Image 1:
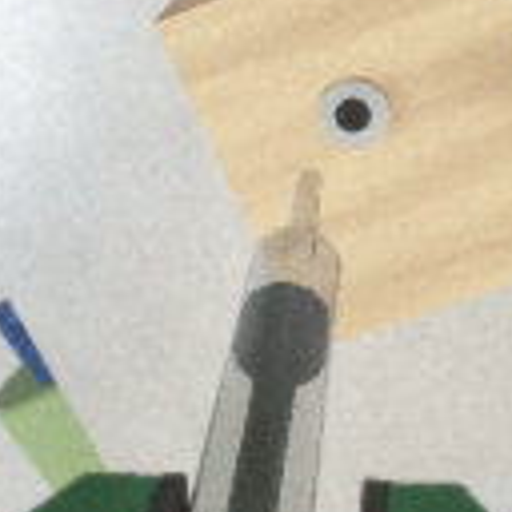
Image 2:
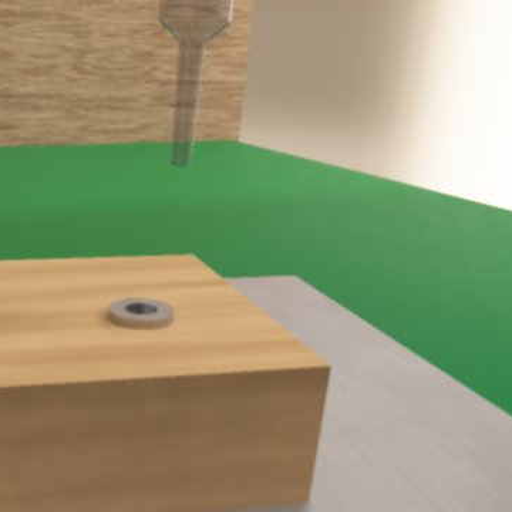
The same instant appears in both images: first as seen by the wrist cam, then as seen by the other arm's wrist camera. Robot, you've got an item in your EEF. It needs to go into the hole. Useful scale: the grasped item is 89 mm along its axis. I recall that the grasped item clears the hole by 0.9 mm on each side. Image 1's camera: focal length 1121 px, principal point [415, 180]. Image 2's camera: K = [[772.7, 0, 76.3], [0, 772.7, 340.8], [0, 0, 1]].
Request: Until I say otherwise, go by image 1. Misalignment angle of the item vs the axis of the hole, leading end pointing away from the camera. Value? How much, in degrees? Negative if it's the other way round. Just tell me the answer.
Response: -7
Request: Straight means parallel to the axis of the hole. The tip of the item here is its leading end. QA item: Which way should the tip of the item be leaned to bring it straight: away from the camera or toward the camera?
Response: The tip should be leaned 7° away from the camera.
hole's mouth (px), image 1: [353, 115]
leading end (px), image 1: [310, 178]
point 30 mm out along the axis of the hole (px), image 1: [344, 188]
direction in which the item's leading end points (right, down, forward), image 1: [0.00, -0.48, 0.88]
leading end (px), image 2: [180, 165]
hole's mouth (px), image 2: [141, 308]
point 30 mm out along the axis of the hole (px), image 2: [152, 131]
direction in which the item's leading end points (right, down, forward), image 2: [-0.06, 0.96, 0.26]
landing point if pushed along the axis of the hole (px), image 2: [169, 309]
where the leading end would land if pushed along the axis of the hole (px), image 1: [321, 119]
